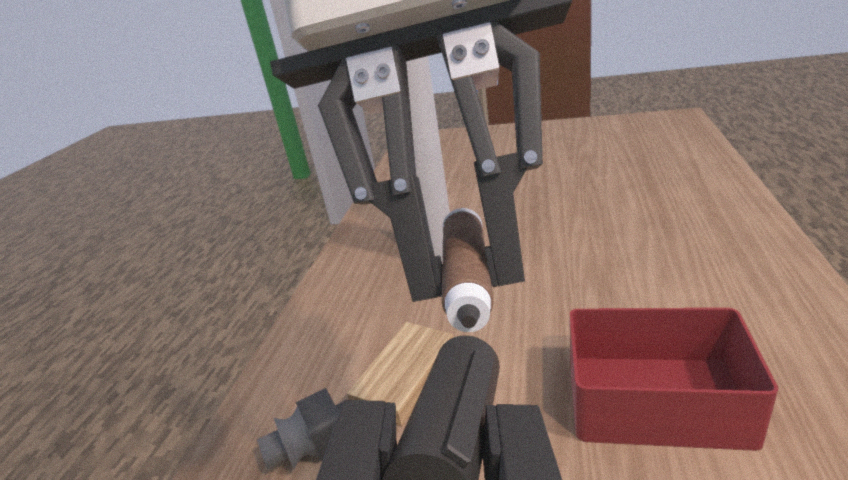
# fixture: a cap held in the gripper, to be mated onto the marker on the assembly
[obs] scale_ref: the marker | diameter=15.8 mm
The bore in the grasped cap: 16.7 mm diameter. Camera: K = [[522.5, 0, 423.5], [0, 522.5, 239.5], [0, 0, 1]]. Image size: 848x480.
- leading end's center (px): x=467, y=364
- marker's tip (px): x=469, y=322
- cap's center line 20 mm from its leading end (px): x=456, y=401
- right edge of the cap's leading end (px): x=499, y=365
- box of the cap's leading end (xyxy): [437, 334, 499, 392]
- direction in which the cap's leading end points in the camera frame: [0.23, -0.26, 0.94]
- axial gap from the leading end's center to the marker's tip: 17.3 mm
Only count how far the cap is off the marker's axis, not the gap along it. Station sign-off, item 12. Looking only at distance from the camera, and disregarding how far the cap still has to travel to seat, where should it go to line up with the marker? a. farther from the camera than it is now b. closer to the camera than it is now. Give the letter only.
b
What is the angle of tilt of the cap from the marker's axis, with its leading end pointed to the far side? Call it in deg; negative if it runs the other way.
9
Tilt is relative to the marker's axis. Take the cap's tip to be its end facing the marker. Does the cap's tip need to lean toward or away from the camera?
It needs to lean toward the camera.
